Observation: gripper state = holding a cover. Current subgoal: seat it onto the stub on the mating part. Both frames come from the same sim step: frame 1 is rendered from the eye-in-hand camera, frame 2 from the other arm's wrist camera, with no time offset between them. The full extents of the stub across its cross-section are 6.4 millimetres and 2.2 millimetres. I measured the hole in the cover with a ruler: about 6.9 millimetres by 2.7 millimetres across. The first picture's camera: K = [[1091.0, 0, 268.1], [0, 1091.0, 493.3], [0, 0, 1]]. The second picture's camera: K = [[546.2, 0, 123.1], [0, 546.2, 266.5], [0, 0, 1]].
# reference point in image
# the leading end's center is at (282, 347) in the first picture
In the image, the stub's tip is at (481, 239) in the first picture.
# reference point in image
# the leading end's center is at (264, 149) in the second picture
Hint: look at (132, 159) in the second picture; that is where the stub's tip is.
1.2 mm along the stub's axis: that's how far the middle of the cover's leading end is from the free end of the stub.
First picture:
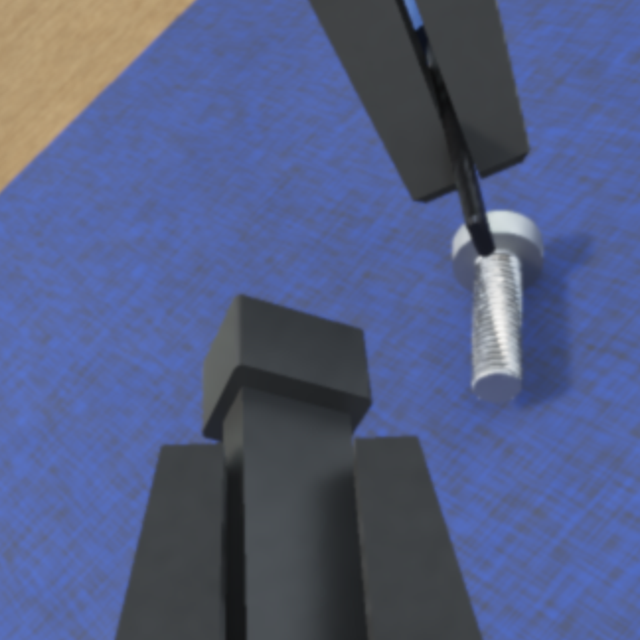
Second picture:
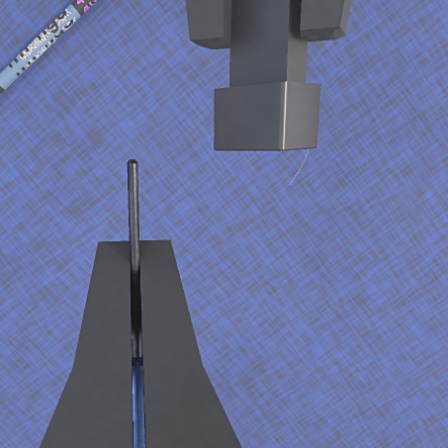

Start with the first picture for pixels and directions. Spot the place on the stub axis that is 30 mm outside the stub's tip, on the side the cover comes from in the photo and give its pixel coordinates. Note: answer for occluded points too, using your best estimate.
(525, 424)

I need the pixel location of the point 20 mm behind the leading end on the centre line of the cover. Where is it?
(288, 466)

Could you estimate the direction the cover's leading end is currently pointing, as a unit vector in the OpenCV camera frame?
[-0.03, -0.77, 0.64]

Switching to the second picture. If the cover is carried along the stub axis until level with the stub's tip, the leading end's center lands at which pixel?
(264, 155)

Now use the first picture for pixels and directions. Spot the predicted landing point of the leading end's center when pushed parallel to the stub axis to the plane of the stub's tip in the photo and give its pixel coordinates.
(282, 341)

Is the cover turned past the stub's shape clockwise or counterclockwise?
counterclockwise

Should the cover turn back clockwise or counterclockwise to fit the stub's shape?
clockwise

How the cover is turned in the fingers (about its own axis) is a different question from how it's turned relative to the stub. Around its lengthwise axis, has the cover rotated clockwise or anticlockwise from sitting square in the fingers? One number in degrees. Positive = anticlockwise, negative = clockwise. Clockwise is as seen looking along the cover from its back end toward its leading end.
-24

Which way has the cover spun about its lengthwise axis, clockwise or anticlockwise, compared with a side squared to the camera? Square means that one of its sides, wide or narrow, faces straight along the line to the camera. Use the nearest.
Clockwise

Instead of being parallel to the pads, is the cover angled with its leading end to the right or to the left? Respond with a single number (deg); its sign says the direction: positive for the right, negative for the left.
-1

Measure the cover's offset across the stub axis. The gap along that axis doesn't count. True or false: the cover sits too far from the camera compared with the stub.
True

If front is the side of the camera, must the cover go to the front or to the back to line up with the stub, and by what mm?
To the front, 10.9 mm.

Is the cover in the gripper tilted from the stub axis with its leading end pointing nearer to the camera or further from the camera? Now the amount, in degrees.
1° nearer
